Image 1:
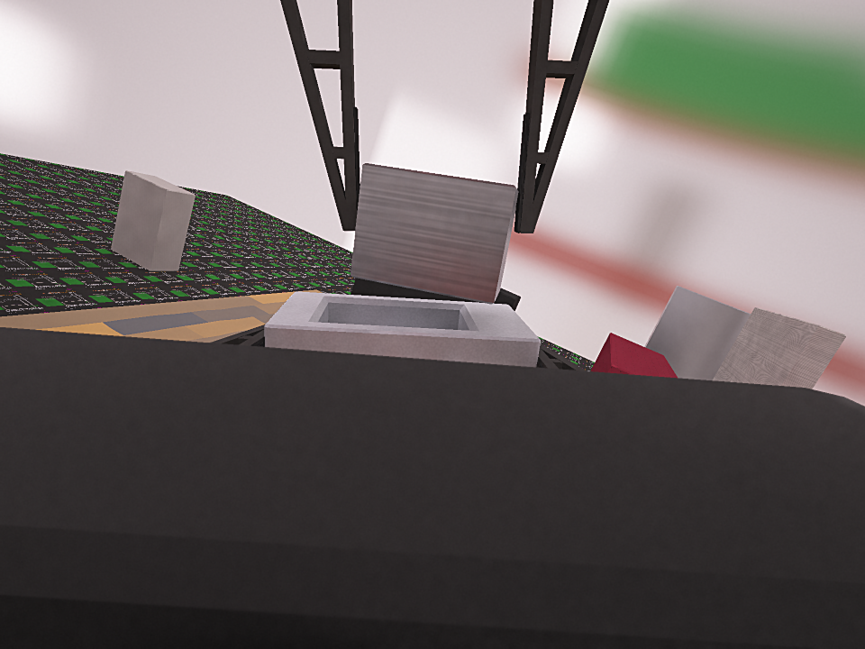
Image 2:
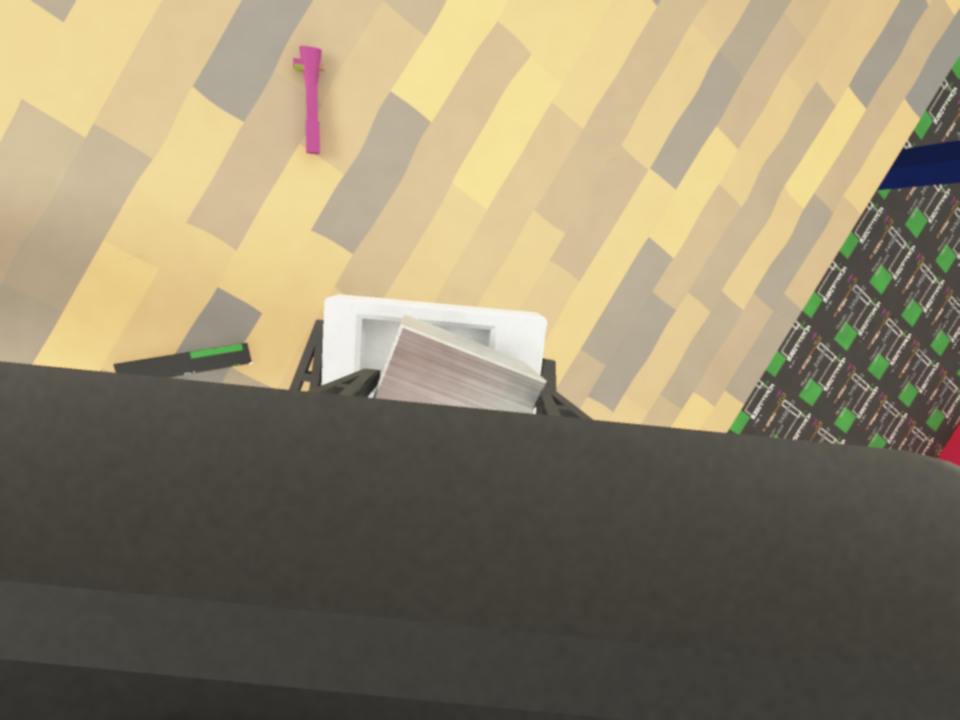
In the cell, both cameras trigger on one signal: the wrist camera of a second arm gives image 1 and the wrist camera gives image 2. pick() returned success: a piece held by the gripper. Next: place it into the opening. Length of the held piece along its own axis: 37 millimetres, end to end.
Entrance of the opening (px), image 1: (395, 312)
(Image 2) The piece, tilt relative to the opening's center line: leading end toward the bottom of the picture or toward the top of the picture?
Down
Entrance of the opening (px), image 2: (424, 361)
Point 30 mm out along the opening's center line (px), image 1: (400, 227)
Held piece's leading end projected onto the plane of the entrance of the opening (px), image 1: (426, 314)
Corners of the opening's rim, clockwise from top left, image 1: (328, 297), (460, 305), (472, 328), (315, 320)
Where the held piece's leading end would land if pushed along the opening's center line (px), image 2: (452, 364)
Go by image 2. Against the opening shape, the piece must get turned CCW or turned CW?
CCW
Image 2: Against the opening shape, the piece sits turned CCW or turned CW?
CW
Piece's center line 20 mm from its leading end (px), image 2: (455, 382)
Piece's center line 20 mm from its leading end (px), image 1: (437, 228)
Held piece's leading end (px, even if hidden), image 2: (451, 370)
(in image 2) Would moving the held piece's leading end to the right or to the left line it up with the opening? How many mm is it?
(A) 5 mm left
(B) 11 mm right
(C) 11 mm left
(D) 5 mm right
C
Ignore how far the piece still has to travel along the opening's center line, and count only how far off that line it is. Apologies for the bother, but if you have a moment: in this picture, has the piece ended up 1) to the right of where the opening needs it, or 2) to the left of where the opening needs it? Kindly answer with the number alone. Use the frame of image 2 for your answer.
1
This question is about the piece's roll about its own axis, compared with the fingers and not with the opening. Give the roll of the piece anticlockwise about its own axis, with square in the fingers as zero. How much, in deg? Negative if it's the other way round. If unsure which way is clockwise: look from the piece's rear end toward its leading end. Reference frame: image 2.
-17
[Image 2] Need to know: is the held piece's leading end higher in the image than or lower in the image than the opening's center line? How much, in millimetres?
1 mm lower
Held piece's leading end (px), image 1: (429, 285)
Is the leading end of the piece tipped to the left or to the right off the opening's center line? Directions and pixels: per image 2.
Left
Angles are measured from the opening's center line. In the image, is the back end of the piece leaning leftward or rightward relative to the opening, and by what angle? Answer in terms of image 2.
Rightward, 4°
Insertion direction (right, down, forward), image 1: [-0.08, 0.95, 0.30]
